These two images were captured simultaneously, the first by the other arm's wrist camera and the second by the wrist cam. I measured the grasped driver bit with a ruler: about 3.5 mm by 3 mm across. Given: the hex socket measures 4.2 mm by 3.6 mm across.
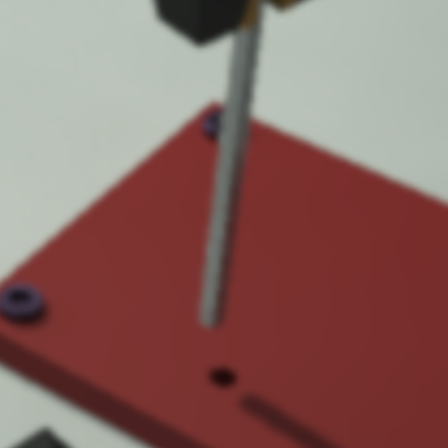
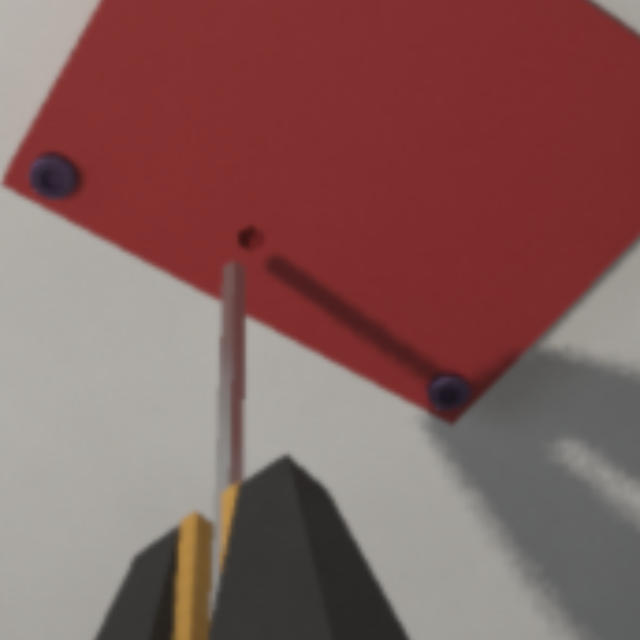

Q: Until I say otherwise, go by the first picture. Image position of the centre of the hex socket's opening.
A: (222, 377)
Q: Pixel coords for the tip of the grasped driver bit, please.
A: (211, 320)
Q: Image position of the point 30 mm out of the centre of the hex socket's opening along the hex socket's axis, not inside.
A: (248, 199)
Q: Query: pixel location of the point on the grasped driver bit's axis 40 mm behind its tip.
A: (243, 62)
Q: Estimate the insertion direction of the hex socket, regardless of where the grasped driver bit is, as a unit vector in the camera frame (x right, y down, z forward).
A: [0.03, 0.72, 0.70]
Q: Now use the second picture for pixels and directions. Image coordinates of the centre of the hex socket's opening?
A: (251, 238)
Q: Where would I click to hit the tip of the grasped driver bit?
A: (234, 271)
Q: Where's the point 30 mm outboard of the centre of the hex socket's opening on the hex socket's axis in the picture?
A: (252, 361)
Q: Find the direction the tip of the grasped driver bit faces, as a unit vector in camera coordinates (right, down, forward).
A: [0.04, -0.61, 0.79]
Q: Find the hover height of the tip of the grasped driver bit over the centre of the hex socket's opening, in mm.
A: 9.6 mm
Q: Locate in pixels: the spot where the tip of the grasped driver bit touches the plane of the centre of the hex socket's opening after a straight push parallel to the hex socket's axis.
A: (234, 236)
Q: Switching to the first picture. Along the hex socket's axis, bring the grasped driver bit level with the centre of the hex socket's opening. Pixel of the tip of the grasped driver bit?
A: (204, 374)
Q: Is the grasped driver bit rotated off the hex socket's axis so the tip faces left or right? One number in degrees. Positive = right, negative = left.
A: 0
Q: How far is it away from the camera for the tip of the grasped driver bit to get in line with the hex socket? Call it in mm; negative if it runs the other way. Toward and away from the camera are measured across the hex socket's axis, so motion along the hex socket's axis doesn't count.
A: -0.2
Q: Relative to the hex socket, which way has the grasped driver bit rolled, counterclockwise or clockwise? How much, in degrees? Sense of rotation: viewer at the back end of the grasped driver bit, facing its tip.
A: Unclear from this view: somewhere between 31° clockwise and 10° counterclockwise. A closer look or another angle would help.
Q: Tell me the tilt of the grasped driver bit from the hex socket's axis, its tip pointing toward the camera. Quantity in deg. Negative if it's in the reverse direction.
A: -1
